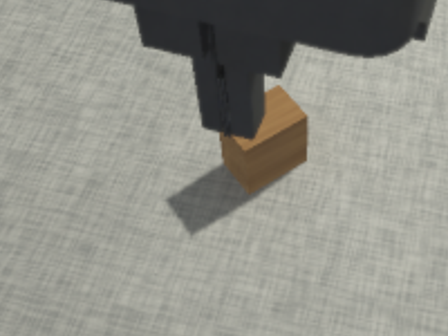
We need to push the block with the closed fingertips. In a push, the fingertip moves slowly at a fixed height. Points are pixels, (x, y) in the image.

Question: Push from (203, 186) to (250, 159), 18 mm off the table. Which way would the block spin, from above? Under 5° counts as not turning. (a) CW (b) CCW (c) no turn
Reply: b
